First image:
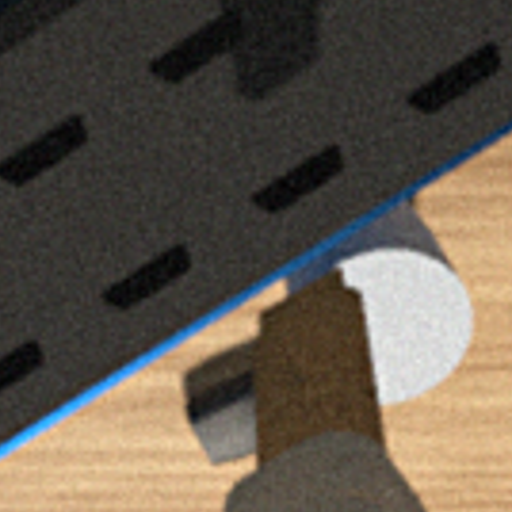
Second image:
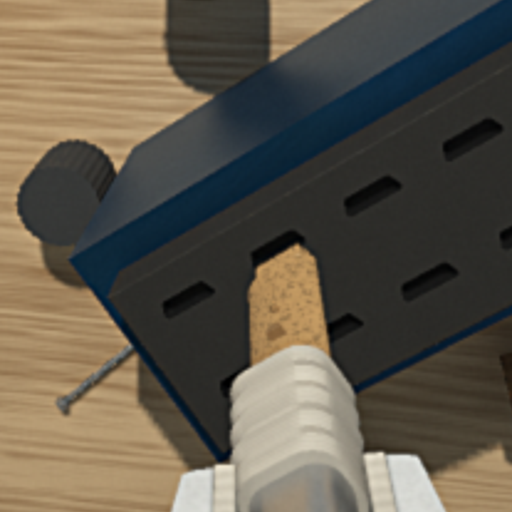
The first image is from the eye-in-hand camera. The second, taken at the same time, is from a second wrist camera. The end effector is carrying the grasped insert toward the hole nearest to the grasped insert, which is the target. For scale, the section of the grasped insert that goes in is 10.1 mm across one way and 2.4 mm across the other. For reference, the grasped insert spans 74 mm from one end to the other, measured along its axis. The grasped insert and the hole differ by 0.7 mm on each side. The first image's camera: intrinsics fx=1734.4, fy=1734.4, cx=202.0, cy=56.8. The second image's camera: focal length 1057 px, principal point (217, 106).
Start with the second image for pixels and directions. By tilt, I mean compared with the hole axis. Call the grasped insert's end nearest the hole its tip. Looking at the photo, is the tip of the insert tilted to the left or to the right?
To the left.

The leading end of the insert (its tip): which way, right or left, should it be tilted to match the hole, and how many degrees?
Right, 7°

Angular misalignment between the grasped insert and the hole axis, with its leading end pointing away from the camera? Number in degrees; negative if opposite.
-2

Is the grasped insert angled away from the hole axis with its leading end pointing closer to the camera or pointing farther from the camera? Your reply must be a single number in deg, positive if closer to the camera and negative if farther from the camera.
2

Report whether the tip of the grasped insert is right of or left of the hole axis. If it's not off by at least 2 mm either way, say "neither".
neither

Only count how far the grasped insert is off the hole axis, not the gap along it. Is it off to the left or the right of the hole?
right

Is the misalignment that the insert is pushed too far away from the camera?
No

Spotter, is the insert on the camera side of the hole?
Yes
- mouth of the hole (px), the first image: (300, 181)
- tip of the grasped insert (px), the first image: (305, 297)
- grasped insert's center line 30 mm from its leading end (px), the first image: (320, 464)
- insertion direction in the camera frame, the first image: [-0.10, -0.40, 0.91]
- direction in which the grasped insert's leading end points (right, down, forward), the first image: [0.01, -0.35, 0.94]
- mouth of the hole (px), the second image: (276, 248)
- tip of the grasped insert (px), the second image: (280, 261)
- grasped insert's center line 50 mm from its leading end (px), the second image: (298, 458)
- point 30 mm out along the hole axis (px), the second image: (263, 330)
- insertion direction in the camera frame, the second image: [0.12, -0.30, 0.95]
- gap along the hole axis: 15.7 mm
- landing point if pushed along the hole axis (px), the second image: (286, 223)
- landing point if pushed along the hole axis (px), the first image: (283, 223)

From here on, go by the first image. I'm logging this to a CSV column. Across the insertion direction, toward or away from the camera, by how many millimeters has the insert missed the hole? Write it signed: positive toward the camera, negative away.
-4.4

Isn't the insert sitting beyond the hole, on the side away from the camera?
Yes

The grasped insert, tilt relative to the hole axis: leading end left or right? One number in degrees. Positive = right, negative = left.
5

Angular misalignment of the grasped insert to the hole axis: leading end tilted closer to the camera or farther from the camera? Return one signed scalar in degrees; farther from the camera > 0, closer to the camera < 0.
5

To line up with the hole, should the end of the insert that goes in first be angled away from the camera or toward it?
toward

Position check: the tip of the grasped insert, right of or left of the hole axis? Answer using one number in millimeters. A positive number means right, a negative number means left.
-3.1

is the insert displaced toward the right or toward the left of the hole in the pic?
toward the left
